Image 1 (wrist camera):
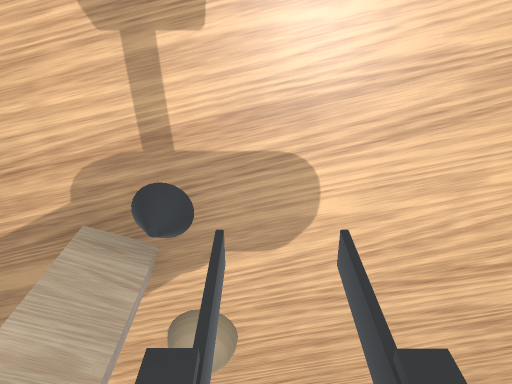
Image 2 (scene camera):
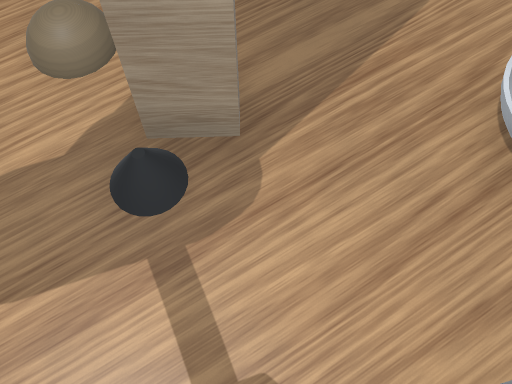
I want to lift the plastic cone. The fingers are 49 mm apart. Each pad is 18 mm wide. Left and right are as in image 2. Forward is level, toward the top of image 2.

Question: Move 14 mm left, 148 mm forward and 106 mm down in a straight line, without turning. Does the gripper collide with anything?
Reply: Yes
